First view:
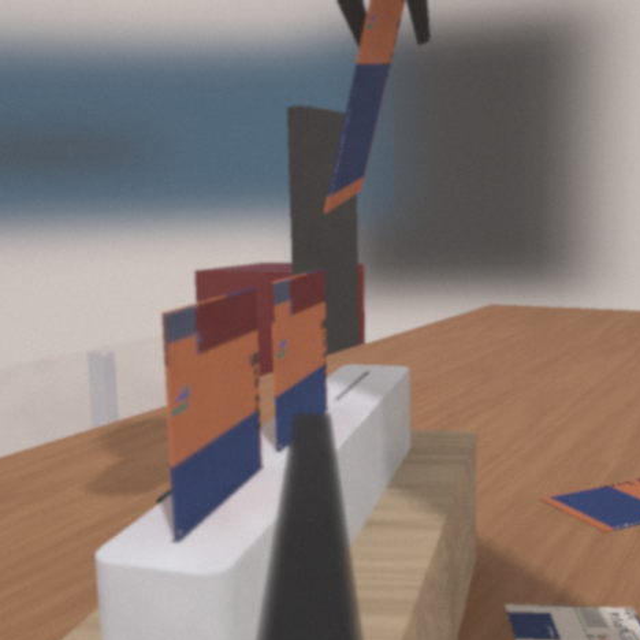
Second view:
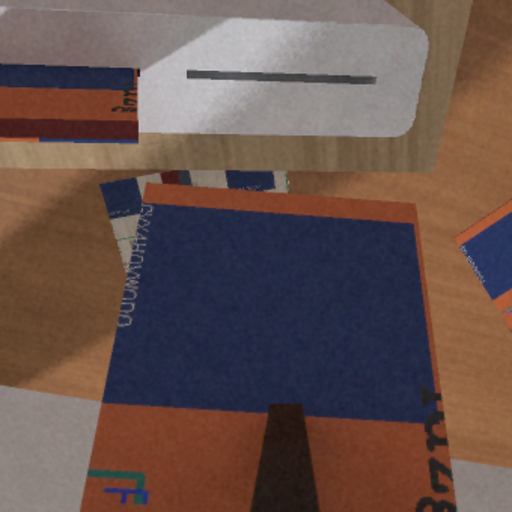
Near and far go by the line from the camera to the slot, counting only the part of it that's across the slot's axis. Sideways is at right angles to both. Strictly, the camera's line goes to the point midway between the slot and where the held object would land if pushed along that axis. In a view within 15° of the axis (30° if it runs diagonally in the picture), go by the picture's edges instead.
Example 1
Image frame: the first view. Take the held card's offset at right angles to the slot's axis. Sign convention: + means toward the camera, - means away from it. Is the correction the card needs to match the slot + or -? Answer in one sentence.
The correction is -.

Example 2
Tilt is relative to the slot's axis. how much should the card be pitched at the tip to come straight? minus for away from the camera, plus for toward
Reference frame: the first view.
+13°

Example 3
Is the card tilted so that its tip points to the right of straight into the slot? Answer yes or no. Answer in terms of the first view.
no

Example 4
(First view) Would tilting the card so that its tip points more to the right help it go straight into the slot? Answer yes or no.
yes

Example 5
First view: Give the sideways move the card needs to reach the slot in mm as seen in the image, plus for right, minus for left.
+2 mm

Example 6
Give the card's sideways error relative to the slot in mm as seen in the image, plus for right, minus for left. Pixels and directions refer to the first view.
-2 mm

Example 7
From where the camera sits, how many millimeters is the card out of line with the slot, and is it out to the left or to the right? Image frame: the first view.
2 mm, to the left
